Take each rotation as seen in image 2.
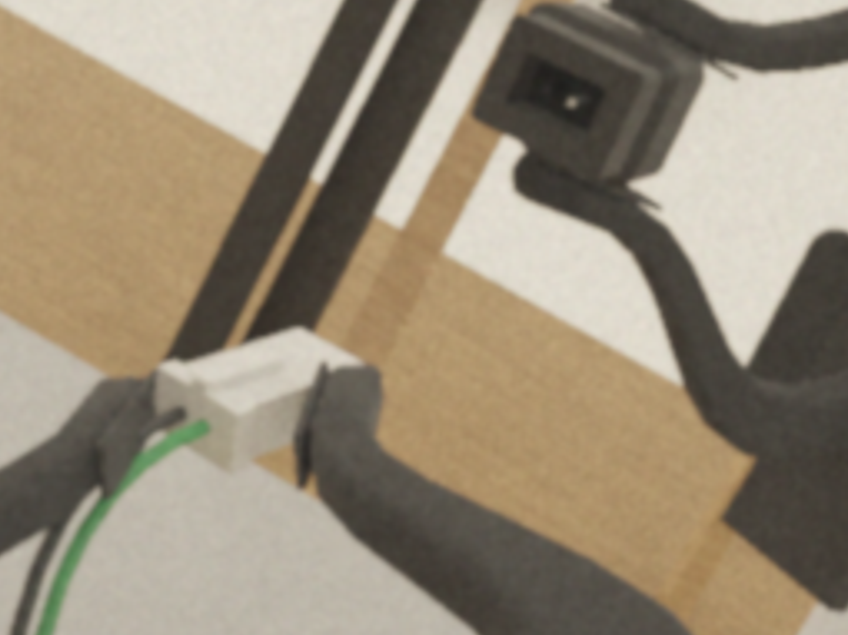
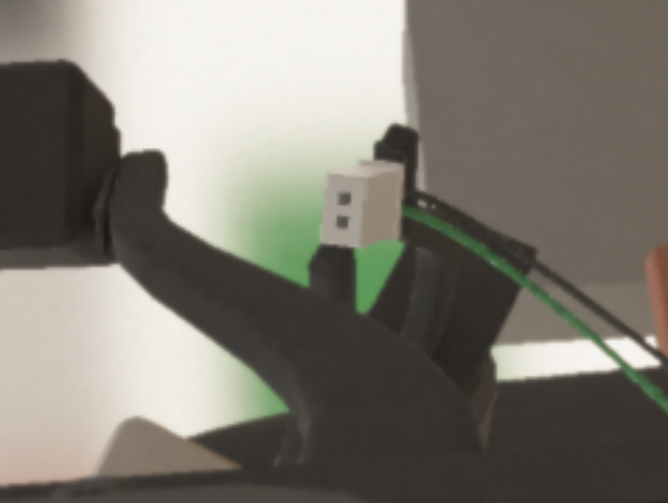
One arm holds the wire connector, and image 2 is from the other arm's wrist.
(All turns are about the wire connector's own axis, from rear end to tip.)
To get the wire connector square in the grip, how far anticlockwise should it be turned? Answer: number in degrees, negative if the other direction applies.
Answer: -16.5

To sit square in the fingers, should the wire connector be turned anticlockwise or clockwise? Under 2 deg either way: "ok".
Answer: Clockwise
